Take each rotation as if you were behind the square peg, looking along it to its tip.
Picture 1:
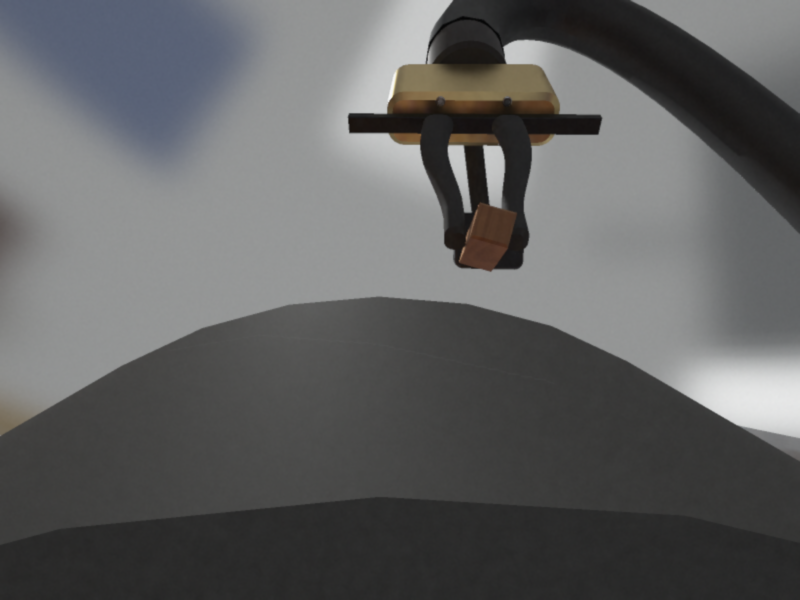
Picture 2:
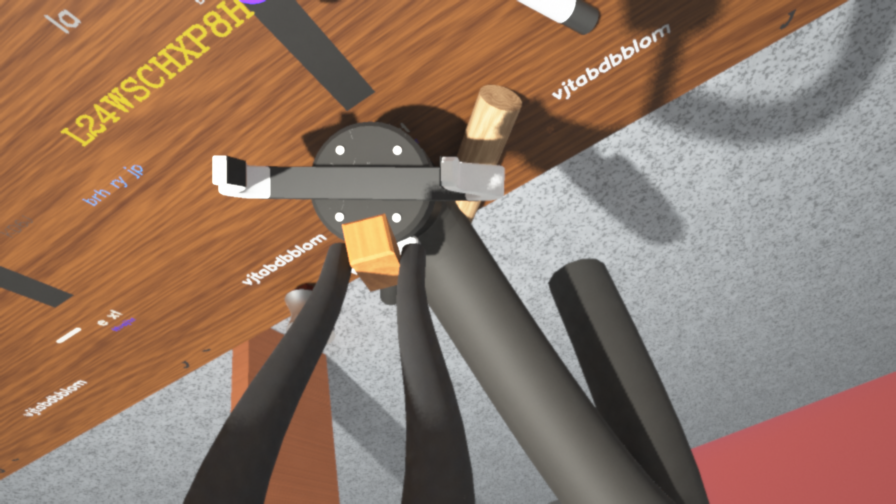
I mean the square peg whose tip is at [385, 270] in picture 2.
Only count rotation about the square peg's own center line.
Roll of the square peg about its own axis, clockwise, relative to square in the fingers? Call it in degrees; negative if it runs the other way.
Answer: -14.4
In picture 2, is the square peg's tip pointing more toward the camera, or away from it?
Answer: away
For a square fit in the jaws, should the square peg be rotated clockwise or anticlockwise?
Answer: clockwise
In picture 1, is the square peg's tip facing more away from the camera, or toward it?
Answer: toward
